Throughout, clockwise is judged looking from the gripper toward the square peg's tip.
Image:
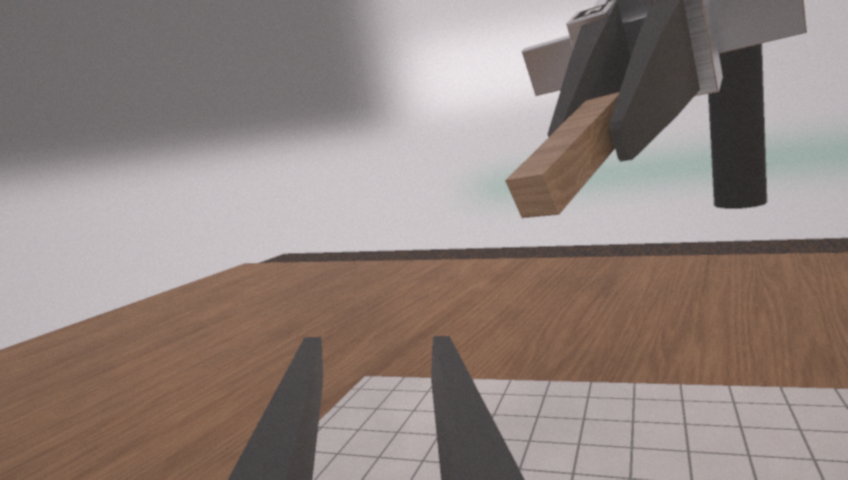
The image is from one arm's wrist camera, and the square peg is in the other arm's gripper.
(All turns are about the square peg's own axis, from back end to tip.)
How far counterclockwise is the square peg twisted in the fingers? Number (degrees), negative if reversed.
-5
